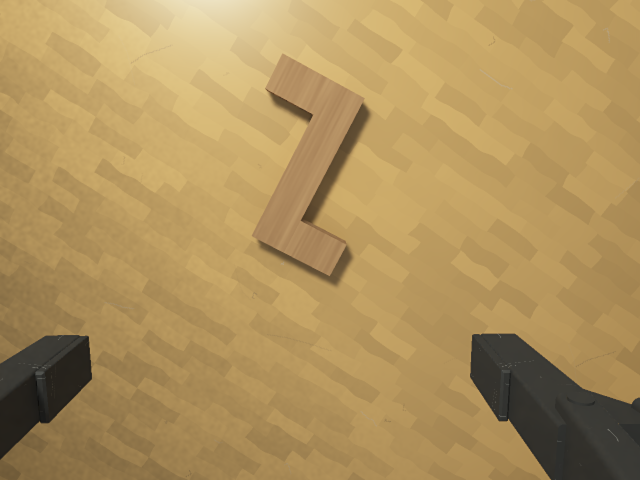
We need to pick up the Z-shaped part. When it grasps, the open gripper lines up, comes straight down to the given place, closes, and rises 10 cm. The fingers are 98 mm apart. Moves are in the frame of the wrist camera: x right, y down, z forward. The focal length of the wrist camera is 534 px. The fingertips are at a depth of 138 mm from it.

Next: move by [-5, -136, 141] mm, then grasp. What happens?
The fingers miss it, and close on air.
